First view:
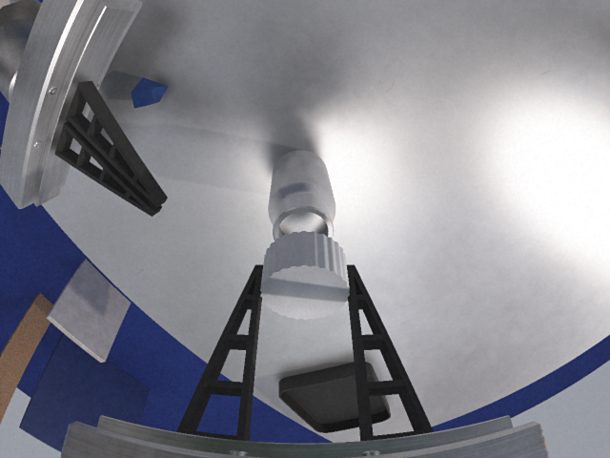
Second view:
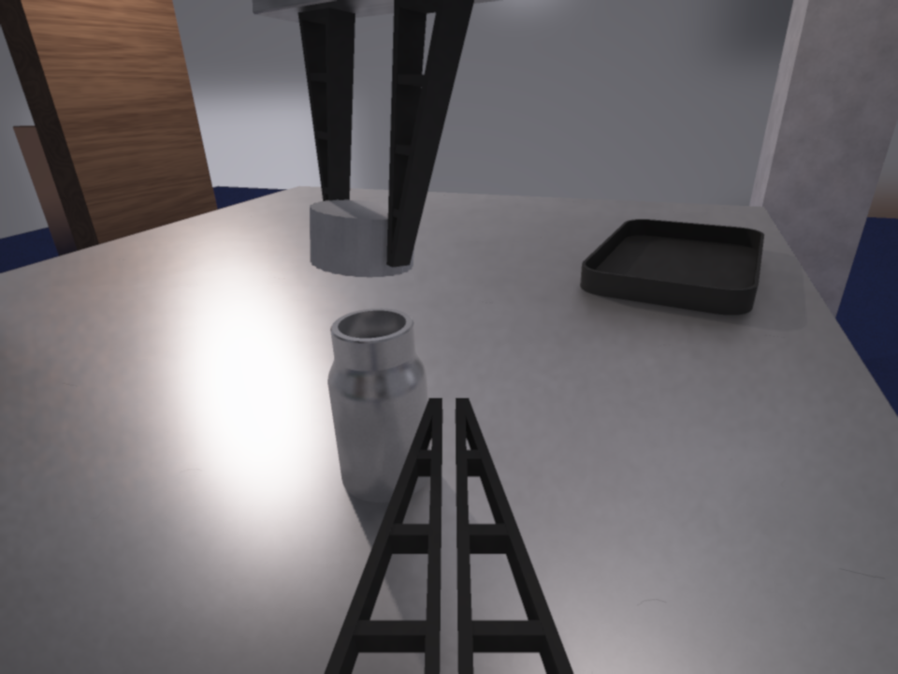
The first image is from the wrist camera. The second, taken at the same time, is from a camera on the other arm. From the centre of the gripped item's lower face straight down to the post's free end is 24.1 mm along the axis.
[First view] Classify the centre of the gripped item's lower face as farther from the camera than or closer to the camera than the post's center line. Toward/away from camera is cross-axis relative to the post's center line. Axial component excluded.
closer

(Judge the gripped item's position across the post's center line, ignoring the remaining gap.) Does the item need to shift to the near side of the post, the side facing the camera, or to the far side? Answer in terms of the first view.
far

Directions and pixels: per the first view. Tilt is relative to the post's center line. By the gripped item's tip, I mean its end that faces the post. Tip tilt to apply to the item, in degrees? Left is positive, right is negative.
+2°

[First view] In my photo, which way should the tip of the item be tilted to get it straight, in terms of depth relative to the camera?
Away from the camera

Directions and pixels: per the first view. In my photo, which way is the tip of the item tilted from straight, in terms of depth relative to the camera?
Toward the camera
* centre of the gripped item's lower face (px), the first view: [304, 261]
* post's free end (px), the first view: [303, 233]
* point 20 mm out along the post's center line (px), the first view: [304, 258]
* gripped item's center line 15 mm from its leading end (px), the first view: [304, 288]
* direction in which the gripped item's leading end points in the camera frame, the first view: [0.00, -0.65, 0.76]
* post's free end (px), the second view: [372, 323]
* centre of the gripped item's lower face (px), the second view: [362, 262]
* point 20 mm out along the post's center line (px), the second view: [367, 272]
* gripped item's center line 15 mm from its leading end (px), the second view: [363, 220]
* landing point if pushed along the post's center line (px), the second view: [368, 324]
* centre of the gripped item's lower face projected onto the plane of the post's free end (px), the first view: [303, 230]
